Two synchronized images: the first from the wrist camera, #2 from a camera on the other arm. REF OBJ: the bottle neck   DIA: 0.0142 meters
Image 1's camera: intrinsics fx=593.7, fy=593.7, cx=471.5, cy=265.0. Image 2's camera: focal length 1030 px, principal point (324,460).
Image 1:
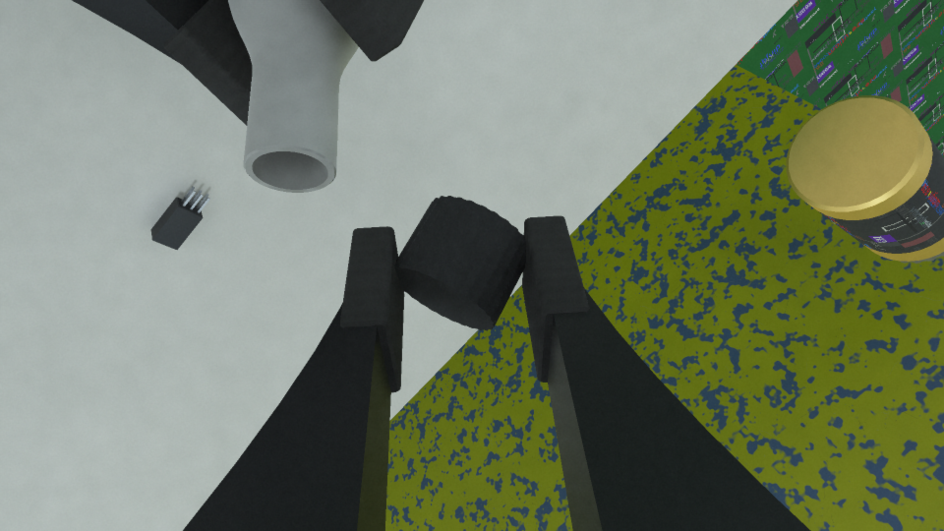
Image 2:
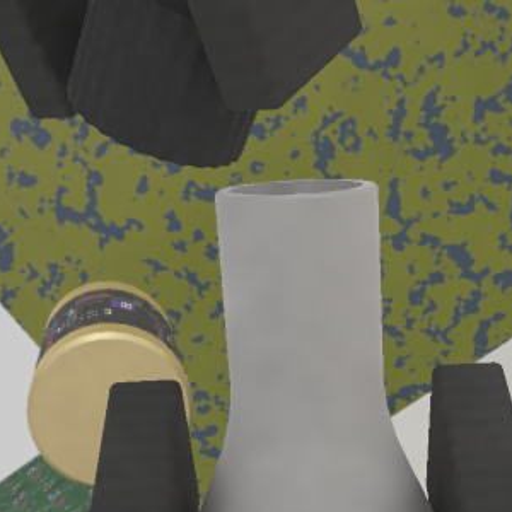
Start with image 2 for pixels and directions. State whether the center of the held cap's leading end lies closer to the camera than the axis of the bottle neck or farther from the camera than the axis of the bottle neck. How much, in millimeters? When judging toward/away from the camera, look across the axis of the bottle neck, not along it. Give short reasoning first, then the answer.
Image 2: leading end at (156,119), bottle neck at (296,187)
Image 1: leading end at (480,230), bottle neck at (290,171)
Let g be the gap along the axis, d the offset away from image 2's camera, and s the offset to the right in image 2
s ≈ -13.0 mm
In image 2 it looks 8.0 mm out along the axis: 1.0 g + 0.09 d + 0.01 s = 8.0
In image 1 it looks 33.0 mm across the axis (right is positive): 0.86 d - 0.52 s = 33.0
Solving: g = 5.4 mm, d = 30.5 mm
Answer: farther, 30.5 mm

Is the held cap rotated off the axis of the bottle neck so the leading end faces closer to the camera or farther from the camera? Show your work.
If it were straight, the held cap would be seen about 88° from end-on
It's seen about 68° from end-on
Its back end leans 88 - 68 = 20° closer to the camera, so its leading end points farther from the camera
Answer: farther

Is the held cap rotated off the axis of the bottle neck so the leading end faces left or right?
left

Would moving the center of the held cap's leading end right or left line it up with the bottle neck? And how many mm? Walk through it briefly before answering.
Leading end at (156,119), bottle neck at (296,187)
Gap along the axis ≈ 5.3 mm
Pushed straight on, it lands at (161,168)
Its miss has a component of 130.4 px left
Scale that way ≈ 10.02 px/mm
Offset = 130.4 / 10.02 = 13.0 mm
Answer: right, 13.0 mm
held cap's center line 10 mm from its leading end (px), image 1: (454,277)
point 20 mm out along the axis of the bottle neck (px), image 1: (283,289)
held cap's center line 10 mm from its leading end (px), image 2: (183,33)
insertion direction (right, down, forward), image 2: [0.05, 0.94, 0.35]
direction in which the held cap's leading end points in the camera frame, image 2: [-0.38, 0.72, 0.58]
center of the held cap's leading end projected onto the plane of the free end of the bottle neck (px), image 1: (478,204)

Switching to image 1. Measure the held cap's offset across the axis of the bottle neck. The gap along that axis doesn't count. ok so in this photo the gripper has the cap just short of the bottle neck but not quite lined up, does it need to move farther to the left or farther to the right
farther to the left

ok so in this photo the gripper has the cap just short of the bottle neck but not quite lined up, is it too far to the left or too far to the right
too far to the right
